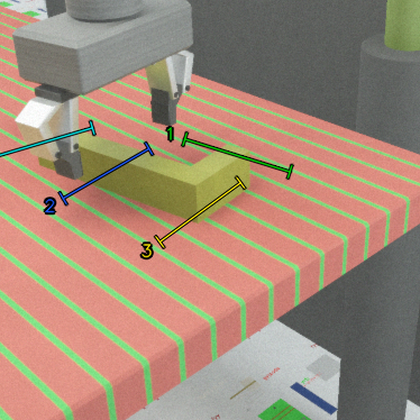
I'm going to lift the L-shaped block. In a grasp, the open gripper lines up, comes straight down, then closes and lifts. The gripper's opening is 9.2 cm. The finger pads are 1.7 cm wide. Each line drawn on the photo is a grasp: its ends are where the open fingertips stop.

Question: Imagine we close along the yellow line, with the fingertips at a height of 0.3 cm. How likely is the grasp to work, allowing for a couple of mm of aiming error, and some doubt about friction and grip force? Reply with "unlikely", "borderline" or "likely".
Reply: unlikely
